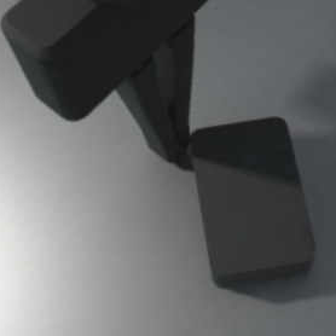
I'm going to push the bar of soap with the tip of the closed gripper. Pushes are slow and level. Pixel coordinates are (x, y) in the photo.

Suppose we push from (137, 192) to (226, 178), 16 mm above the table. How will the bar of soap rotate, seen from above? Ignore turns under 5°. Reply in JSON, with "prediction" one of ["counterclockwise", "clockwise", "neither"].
{"prediction": "clockwise"}
